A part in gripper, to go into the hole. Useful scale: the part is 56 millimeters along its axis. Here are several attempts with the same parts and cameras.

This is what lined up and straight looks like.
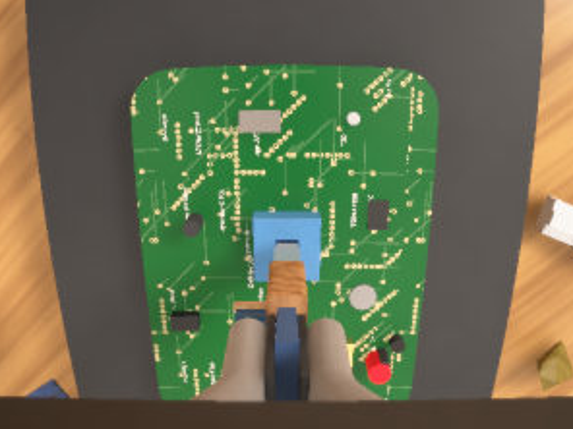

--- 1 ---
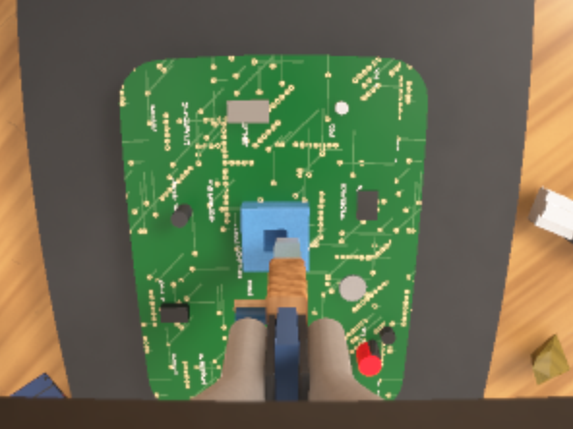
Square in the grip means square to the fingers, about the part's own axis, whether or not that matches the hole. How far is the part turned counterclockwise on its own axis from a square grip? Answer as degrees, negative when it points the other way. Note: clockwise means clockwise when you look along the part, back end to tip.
0.0

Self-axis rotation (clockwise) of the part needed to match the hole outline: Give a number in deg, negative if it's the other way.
0.0
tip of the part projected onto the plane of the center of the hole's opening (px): [287, 244]

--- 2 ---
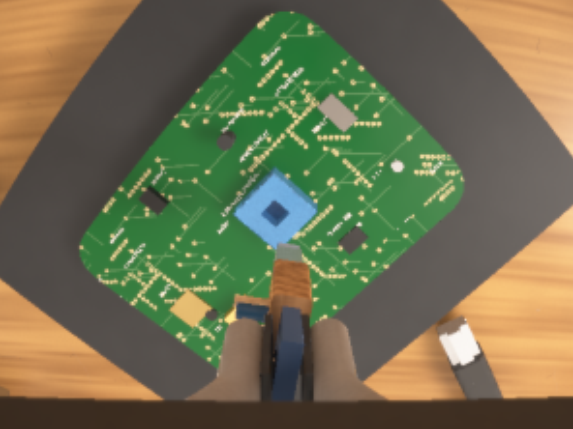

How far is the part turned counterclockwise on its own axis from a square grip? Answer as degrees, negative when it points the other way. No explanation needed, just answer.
-8.7

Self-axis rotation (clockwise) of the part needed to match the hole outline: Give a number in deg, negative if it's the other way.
34.0
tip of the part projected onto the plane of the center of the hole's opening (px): [289, 224]

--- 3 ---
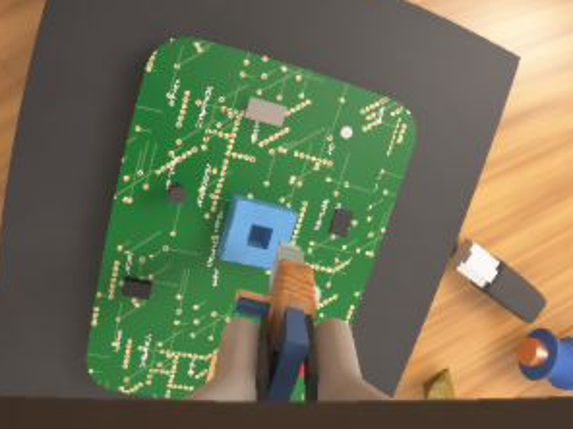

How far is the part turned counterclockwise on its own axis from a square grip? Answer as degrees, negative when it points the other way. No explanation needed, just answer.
-16.6

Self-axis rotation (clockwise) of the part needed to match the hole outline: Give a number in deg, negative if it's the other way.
0.6
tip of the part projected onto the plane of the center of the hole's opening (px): [276, 240]

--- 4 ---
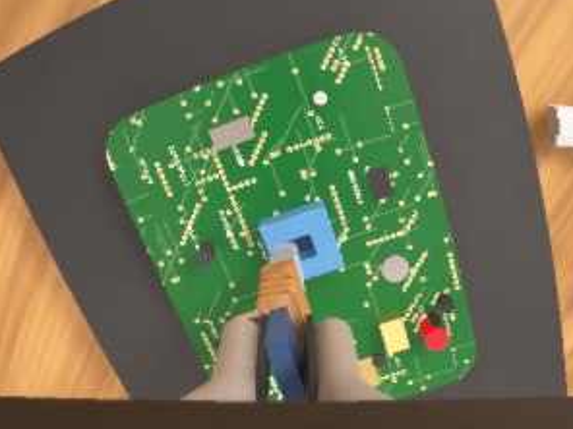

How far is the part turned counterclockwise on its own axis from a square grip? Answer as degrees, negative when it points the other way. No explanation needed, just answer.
17.3

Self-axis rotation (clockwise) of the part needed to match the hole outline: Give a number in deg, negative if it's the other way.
-2.6
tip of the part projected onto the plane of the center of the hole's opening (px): [286, 254]

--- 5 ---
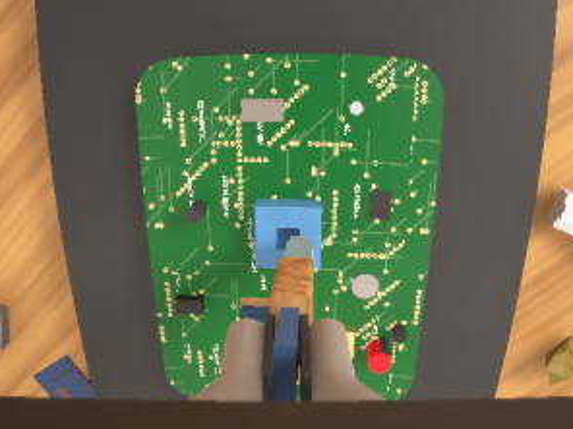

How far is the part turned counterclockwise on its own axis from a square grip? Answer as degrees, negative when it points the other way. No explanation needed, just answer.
0.1

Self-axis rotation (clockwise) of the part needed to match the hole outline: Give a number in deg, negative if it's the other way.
0.0
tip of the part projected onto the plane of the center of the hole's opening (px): [301, 240]

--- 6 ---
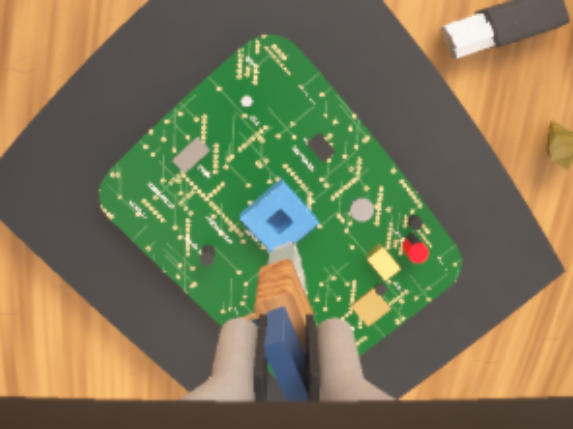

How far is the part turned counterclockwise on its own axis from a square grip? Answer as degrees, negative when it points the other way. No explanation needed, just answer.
20.9

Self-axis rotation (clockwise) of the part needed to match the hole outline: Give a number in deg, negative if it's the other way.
-19.7
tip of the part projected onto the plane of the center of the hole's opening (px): [279, 222]

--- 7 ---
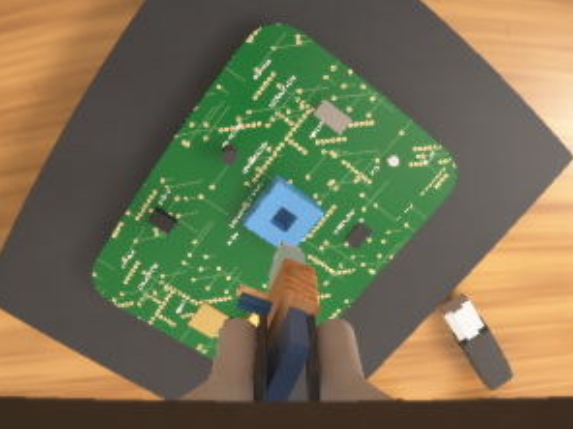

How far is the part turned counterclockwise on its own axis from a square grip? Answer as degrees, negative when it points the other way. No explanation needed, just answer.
-22.3

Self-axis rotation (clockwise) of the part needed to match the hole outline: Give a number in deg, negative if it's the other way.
14.8
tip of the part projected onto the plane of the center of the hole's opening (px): [280, 217]
